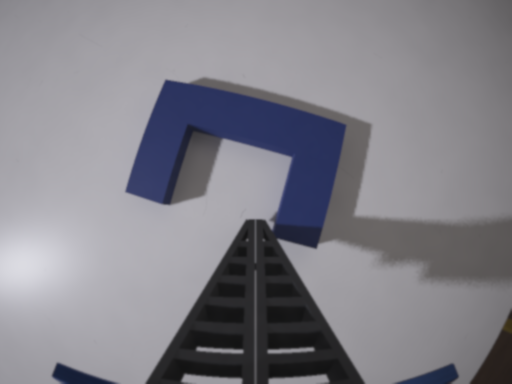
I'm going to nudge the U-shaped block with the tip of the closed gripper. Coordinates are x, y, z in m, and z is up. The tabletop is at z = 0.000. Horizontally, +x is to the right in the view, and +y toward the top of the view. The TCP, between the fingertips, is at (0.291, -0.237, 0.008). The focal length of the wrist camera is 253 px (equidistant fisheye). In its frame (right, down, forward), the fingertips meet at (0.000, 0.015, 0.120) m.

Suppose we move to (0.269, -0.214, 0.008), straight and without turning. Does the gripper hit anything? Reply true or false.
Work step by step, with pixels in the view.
Path of the gripper's tip: (255, 223) to (210, 175)
Height above the table: 0.008 m to 0.008 m
Nothing is in the way.
Answer: false

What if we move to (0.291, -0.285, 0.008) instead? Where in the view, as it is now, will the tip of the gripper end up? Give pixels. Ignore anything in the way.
(255, 317)

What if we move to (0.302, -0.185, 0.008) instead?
(278, 119)
